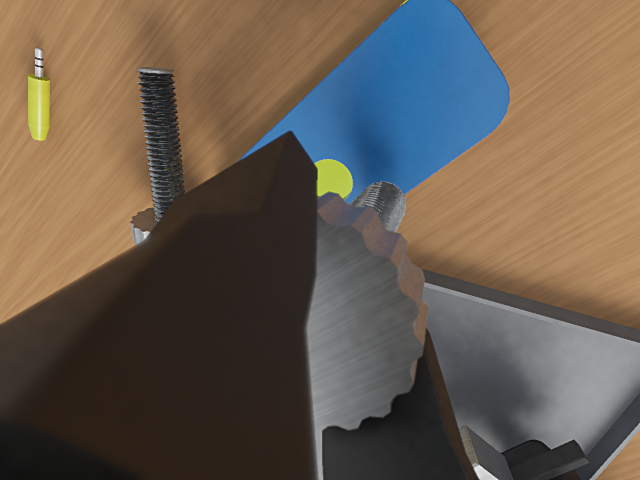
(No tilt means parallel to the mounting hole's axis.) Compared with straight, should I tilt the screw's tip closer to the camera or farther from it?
Closer to the camera.

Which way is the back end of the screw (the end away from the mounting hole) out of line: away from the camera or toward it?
Toward it

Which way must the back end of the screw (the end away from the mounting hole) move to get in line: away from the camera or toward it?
Away from the camera

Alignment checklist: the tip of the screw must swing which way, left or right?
left

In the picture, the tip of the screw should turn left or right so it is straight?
left

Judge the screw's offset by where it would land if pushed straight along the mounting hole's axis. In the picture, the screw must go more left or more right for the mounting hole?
More left

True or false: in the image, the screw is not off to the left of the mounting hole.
True

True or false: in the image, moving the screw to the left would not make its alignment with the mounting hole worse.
True
